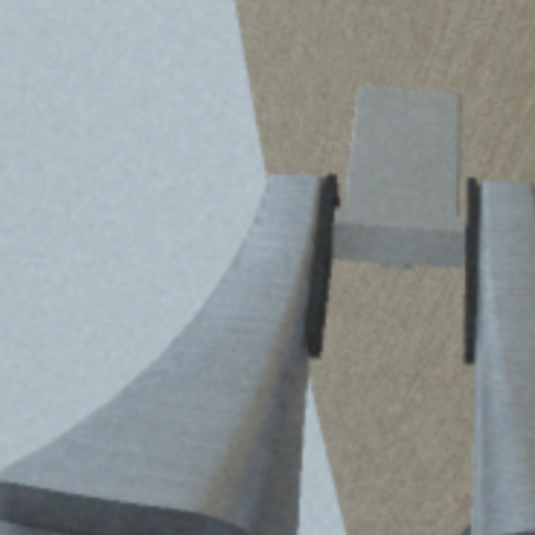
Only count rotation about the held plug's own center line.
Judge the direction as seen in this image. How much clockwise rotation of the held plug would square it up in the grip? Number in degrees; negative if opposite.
-4.7
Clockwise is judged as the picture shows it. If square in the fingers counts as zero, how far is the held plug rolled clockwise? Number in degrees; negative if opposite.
+4.7
